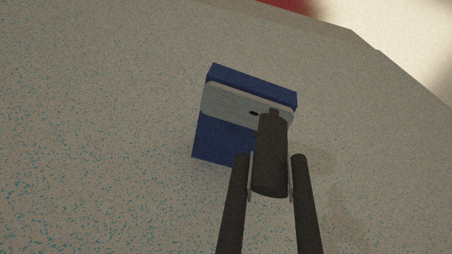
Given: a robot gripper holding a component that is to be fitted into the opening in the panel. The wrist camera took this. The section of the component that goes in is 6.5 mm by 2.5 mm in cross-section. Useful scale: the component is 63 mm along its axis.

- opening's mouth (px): (253, 113)
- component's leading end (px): (274, 109)
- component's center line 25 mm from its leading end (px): (272, 135)
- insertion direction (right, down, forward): [0.04, -0.69, 0.72]
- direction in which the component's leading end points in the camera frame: [0.04, -0.69, 0.72]
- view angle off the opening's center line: 35.1°
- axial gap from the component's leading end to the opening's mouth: 24.0 mm
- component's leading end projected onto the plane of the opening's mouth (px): (275, 90)
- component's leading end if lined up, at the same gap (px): (250, 133)
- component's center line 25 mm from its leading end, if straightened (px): (272, 135)
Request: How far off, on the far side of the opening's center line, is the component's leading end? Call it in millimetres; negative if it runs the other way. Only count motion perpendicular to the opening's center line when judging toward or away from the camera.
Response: -21.4
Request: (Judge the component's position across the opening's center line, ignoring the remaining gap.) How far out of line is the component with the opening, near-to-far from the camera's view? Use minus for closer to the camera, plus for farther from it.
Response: -21.4 mm
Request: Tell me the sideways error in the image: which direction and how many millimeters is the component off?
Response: Right, 13.4 mm
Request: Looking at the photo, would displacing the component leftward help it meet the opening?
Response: Yes
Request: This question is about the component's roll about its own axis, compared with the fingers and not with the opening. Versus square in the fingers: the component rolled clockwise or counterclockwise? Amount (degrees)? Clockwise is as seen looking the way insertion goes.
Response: Hard to tell from this view: somewhere between 32.0° clockwise and 1.0° counterclockwise. A closer look or another angle would help.
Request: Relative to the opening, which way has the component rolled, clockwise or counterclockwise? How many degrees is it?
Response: Unclear from this view: probably between 28.0° clockwise and 5.0° counterclockwise. A closer look or another angle would help.
